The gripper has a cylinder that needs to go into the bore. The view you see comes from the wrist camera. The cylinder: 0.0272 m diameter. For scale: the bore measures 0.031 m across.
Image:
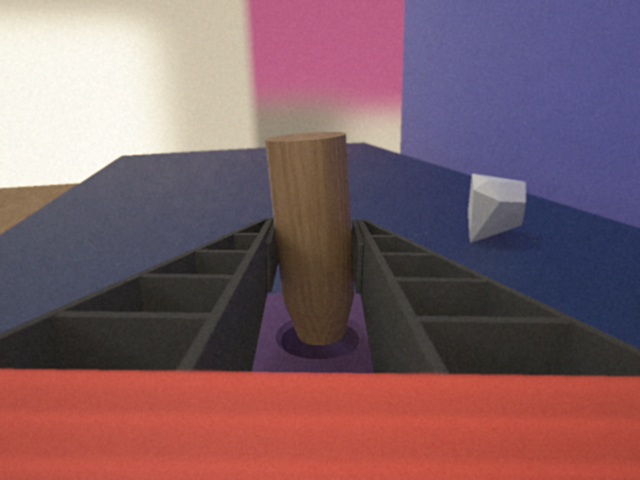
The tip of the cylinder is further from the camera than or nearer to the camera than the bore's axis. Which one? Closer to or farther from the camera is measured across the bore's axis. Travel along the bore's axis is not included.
nearer
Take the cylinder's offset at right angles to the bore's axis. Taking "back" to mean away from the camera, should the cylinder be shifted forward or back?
back
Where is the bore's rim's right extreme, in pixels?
[359, 333]
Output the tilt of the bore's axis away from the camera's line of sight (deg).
60.1
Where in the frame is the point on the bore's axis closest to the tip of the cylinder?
[319, 328]
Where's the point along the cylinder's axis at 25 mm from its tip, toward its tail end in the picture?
[316, 272]
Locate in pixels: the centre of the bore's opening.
[319, 334]
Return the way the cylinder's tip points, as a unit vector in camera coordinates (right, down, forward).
[0.07, 0.95, 0.31]
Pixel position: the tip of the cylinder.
[321, 332]
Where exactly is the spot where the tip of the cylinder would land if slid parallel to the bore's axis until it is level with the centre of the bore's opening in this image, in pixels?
[321, 338]
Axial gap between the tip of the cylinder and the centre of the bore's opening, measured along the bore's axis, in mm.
2.7 mm
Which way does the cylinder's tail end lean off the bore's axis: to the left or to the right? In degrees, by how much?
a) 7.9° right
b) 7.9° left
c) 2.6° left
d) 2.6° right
c
